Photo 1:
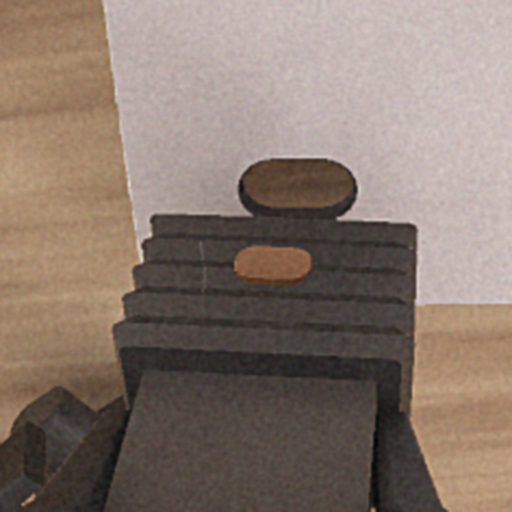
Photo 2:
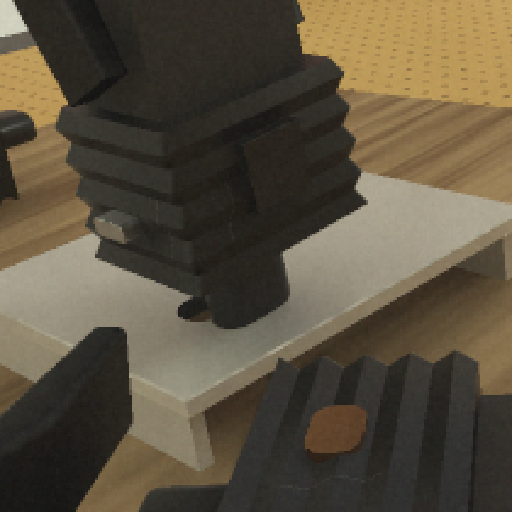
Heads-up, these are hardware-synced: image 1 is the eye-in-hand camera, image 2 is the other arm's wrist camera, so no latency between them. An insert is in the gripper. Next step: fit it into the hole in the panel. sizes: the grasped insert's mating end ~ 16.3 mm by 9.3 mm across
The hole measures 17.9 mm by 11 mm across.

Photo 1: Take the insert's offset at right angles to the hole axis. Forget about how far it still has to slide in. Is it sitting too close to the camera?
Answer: No

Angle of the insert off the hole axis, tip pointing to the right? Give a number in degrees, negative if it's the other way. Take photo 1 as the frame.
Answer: 4

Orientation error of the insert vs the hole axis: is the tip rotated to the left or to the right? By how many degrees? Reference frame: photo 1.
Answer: 4° right

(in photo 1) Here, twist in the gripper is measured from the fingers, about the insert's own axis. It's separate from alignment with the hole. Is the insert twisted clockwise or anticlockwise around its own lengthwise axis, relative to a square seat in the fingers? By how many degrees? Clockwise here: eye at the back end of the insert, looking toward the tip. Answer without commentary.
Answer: 0°
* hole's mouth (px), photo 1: (297, 190)
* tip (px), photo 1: (296, 238)
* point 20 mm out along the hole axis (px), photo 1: (293, 267)
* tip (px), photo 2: (252, 307)
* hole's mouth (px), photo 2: (224, 299)
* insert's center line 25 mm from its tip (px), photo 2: (221, 183)
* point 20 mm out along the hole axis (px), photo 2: (205, 200)
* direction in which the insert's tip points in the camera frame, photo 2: [0.14, 0.88, 0.45]
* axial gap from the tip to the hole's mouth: 0.0007 m
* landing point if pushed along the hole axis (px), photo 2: (252, 311)
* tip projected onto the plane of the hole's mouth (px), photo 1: (296, 236)

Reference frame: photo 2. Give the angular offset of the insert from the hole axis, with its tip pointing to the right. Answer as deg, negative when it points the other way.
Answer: 3
